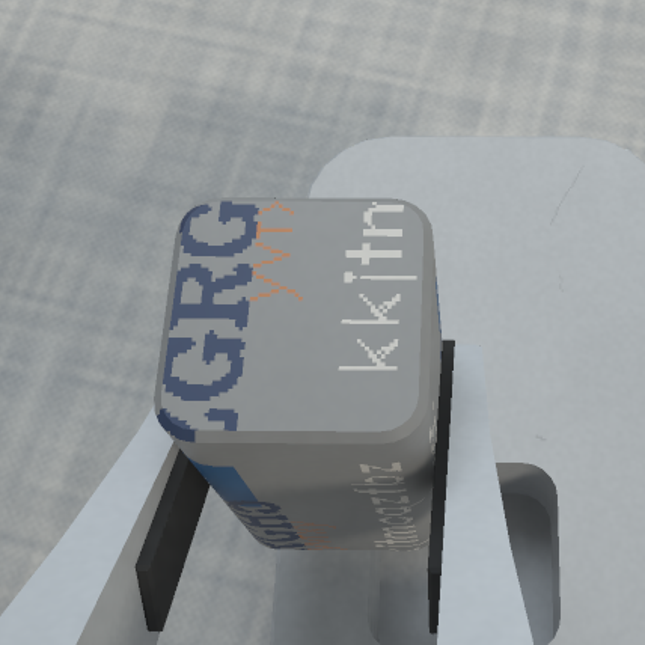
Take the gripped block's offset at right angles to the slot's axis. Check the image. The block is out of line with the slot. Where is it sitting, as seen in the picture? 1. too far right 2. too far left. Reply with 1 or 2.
2

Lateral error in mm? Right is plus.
-10.2 mm

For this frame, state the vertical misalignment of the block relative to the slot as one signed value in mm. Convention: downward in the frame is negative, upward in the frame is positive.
+6.5 mm

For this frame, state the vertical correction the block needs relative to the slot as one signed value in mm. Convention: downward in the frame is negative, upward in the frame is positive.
-6.5 mm
